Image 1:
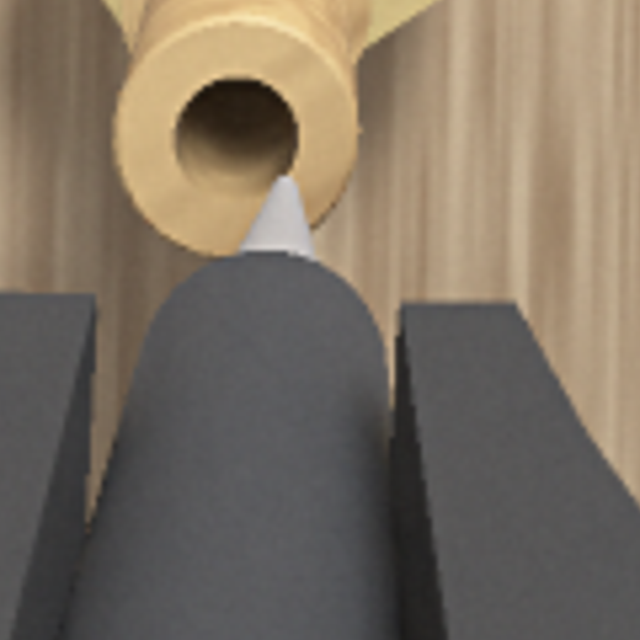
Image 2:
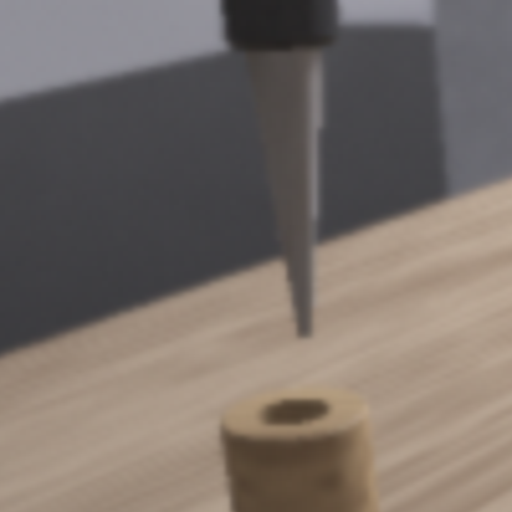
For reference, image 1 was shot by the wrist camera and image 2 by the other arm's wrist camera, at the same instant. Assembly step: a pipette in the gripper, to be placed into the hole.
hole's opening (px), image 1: [236, 139]
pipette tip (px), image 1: [285, 188]
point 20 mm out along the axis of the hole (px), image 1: [225, 273]
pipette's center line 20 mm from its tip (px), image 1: [271, 307]
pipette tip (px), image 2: [305, 337]
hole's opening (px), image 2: [293, 411]
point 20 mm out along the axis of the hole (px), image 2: [268, 224]
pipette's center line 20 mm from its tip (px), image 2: [290, 136]
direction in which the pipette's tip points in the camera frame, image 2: [0.06, 0.95, 0.29]
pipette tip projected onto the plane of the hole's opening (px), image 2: [315, 416]
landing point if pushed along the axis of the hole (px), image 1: [285, 136]

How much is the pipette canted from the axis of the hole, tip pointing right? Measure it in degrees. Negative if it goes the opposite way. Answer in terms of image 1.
2

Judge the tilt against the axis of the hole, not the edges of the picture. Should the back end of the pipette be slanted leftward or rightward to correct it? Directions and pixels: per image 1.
It should be slanted rightward.

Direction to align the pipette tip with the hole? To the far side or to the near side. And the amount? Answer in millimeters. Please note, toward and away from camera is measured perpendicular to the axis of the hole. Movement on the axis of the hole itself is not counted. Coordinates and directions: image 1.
0.2 mm to the far side

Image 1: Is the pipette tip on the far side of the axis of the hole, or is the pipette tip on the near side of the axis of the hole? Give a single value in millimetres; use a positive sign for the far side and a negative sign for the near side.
-0.2

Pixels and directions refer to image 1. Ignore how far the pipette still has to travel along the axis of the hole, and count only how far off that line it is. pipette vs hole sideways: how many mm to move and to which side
3.1 mm, left

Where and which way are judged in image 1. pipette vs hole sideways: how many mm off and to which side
3.1 mm, right

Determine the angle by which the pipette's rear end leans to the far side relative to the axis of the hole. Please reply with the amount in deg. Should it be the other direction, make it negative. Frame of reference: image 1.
-5

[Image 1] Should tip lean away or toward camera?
toward

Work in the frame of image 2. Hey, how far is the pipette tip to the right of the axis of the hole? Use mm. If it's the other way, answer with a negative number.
2.2

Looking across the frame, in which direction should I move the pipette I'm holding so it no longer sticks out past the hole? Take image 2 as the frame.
To the left.
